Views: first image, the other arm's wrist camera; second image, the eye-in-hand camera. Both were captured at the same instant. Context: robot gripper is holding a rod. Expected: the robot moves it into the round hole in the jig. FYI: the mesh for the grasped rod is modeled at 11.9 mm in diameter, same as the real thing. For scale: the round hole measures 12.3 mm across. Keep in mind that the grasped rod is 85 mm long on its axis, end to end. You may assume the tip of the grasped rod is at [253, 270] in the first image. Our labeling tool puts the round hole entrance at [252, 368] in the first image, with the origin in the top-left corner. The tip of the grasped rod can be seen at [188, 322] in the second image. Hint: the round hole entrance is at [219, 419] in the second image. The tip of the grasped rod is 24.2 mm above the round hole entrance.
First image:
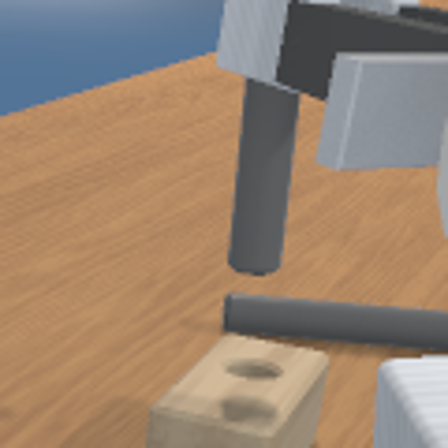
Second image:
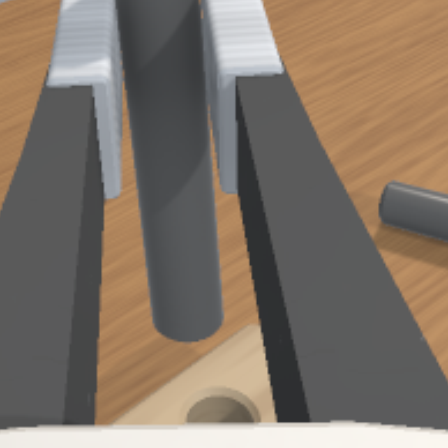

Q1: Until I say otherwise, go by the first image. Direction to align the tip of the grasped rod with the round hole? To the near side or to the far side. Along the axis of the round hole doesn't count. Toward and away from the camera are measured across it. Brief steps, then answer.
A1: The first image: leading end at [253, 270], round hole at [252, 368]
The second image: leading end at [188, 322], round hole at [219, 419]
Let g be the gap along the axis, d the offset away from the first image's camera, and s the offset to the right in the first image
s ≈ -3.1 mm
In the first image it looks 21.8 mm out along the axis: 0.94 g + 0.33 d = 21.8
In the second image it looks -4.3 mm across the axis (right is positive): 0.58 d + 0.81 s = -4.3
Solving: g = 24.3 mm, d = -3.1 mm
Final answer: far side

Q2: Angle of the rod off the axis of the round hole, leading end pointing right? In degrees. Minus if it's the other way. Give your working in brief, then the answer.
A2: Leading end at [253, 270]
30 mm back along its center line: [267, 134]
If it were straight, that would be at [274, 135]
The difference has a component of 6.8 px left
At about 4.73 px/mm, that's 6.8 / 4.73 = 1.4 mm
Its upper end leans asin(1.4 / 30) = 3° that way, so its leading end points right
Final answer: 3
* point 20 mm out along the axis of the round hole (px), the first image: [265, 286]
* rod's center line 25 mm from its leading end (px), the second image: [176, 196]
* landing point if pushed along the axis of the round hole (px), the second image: [195, 422]
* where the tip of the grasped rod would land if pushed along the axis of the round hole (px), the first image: [237, 370]

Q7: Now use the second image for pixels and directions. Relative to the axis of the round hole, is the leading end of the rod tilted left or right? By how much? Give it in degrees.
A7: 1° right
